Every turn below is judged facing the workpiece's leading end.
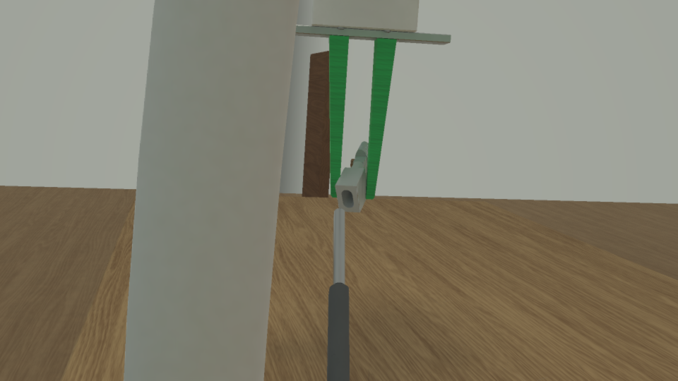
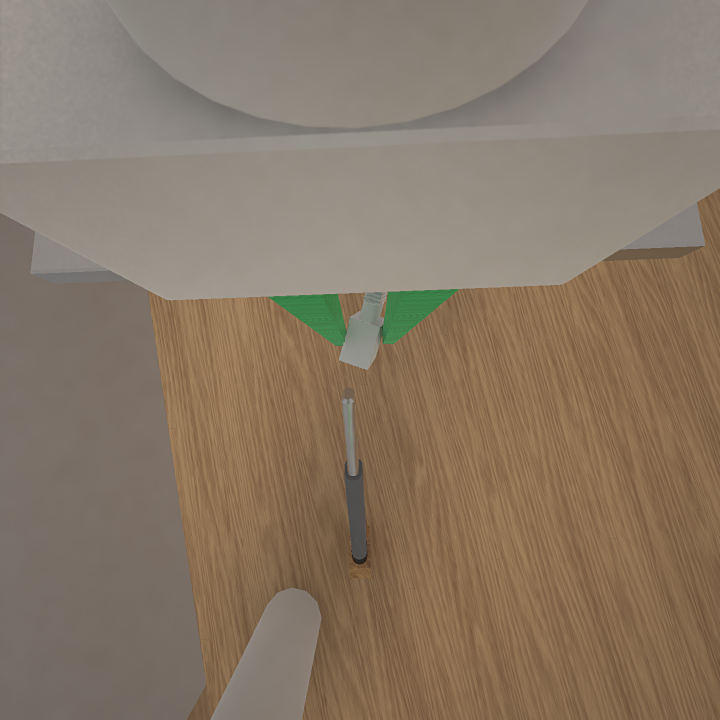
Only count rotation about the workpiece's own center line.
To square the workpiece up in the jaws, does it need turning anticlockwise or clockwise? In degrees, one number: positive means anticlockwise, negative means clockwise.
-13
